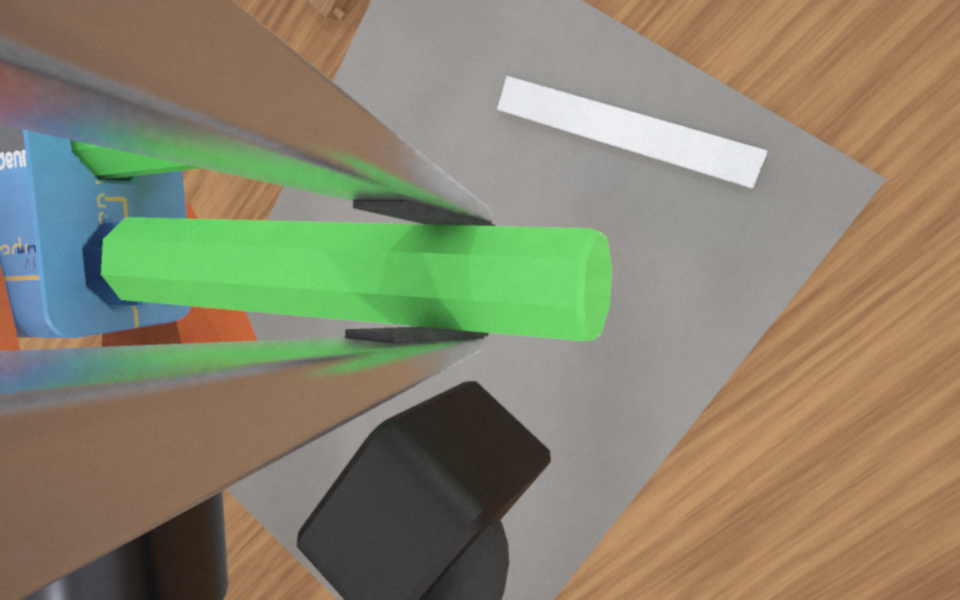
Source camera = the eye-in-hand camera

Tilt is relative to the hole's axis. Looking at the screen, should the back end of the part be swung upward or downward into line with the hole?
upward
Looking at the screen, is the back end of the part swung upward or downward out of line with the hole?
downward
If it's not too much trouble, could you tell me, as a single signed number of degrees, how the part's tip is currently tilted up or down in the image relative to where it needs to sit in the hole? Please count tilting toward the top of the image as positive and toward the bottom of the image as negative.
+4°
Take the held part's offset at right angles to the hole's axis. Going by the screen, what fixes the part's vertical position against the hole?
Bring it lower
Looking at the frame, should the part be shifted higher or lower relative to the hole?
Lower
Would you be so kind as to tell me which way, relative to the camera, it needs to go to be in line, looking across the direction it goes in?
Away from the camera
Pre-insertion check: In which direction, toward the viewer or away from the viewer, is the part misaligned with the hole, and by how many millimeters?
Toward the viewer, 4.7 mm
